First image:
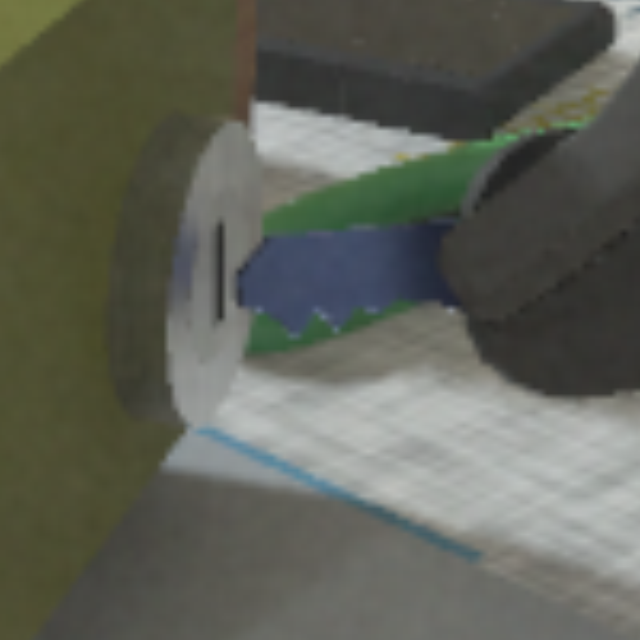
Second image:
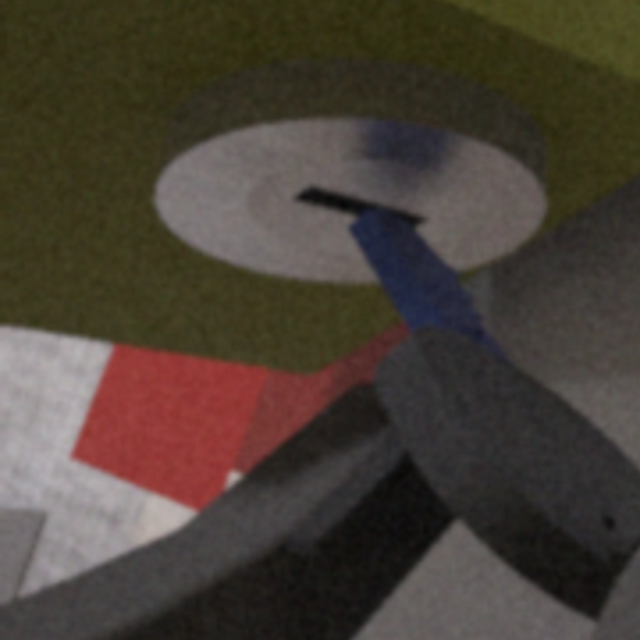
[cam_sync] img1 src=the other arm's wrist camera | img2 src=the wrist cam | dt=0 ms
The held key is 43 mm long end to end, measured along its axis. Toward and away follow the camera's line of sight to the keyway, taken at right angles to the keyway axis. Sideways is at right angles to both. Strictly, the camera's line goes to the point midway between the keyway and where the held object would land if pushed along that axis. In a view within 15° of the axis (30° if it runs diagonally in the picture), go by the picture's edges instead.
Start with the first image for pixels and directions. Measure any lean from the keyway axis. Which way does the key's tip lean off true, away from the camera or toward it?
Toward

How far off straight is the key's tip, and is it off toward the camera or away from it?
33°, toward the camera

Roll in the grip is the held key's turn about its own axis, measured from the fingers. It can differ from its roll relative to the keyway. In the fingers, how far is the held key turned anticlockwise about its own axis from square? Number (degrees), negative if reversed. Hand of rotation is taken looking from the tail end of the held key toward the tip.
24

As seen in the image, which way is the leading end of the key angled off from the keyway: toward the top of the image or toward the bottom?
bottom

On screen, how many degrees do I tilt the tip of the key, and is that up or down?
12°, up

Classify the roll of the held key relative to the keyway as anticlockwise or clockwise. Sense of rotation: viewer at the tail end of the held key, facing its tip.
clockwise

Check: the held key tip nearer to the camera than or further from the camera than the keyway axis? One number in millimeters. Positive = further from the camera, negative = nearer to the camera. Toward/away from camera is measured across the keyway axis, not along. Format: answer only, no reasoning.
1

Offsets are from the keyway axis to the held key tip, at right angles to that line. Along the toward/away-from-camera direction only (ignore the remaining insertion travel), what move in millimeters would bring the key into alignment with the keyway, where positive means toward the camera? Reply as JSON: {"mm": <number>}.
{"mm": 1}
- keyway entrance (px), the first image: (218, 274)
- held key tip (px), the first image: (238, 290)
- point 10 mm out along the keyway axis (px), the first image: (335, 290)
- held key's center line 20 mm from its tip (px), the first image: (464, 271)
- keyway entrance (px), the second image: (362, 208)
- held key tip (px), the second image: (389, 226)
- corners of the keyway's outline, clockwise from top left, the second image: (290, 198), (310, 184), (431, 217), (411, 230)
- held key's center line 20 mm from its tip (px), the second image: (487, 376)
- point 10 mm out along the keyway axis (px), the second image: (353, 329)
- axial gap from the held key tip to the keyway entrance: 1 mm
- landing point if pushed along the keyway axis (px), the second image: (390, 209)
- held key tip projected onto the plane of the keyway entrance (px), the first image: (221, 288)
